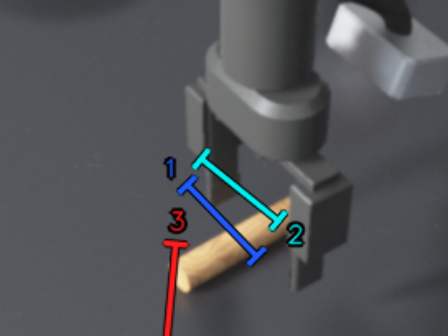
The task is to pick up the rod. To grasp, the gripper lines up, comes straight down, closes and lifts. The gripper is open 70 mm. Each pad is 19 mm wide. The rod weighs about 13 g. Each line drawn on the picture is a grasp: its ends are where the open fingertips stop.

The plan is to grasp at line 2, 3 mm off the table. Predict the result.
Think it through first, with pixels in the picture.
Open fingertips: [201, 158] and [278, 220]
Way in: a finger hits the rod at [273, 213].
Answer: A finger hits the rod on the way in.
